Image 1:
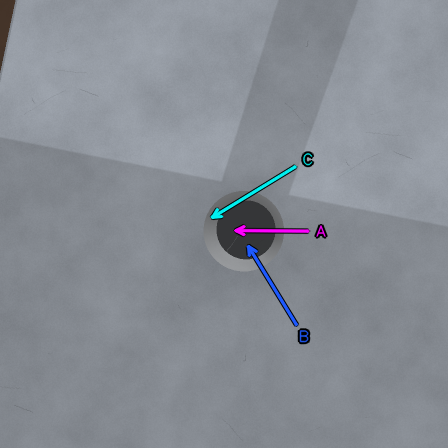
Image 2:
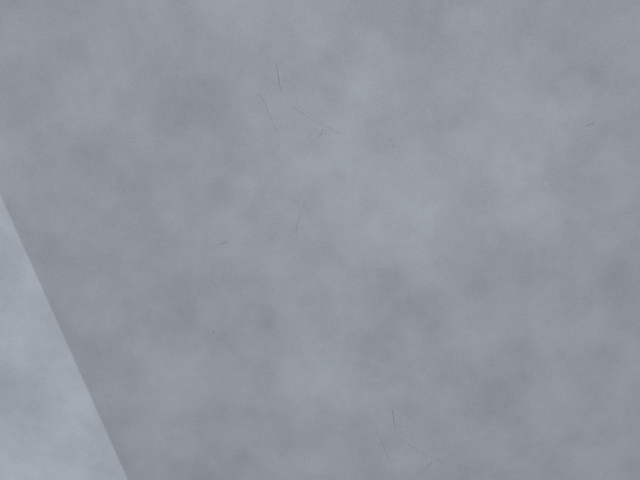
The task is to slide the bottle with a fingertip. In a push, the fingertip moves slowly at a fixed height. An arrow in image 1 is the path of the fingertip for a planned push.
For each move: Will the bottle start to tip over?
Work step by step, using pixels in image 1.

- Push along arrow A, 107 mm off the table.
Center of mass: [242, 232]
Path: [307, 231] to [236, 230]
The push is 107 mm up, and the edge of the base is 21 mm past the center of mass.
Tipping takes table friction over about 0.2, and most tables have more.
Answer: Yes.
